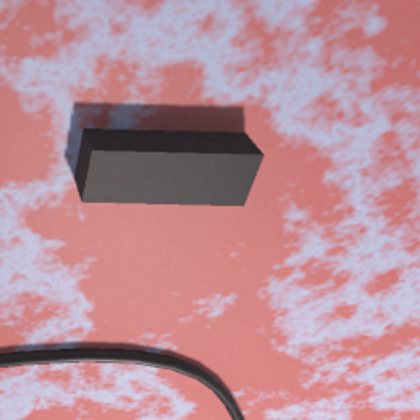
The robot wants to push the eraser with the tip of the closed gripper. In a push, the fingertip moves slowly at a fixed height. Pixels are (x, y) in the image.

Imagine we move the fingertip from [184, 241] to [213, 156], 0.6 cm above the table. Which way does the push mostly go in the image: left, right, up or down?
up

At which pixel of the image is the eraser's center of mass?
[163, 167]

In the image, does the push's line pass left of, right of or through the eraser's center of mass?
Right of it

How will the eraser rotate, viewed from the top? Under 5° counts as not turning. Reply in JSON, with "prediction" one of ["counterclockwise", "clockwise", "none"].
{"prediction": "counterclockwise"}
